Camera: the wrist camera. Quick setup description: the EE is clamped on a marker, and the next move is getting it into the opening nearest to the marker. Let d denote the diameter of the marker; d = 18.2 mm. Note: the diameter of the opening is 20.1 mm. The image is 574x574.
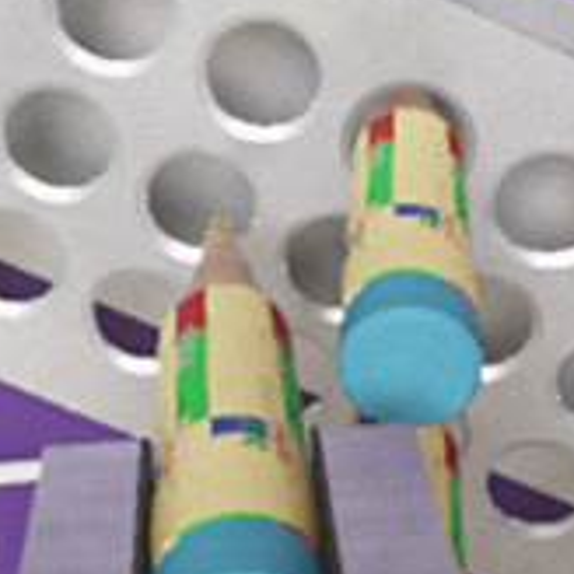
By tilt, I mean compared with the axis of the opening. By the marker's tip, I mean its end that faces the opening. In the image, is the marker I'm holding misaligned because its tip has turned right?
No
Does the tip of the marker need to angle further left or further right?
Further right
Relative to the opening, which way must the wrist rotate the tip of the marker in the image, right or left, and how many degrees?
Right, 7 degrees
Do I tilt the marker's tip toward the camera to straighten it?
Yes.
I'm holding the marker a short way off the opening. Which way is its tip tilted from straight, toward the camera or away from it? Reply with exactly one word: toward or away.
away
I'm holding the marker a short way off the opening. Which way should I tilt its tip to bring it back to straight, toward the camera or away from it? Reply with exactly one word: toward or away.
toward
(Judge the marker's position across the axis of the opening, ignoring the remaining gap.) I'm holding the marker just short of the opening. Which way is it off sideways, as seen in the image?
Right.
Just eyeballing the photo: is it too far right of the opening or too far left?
It's too far right.
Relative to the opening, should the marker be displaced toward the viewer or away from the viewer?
Away from the viewer
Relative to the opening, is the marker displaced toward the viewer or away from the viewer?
Toward the viewer
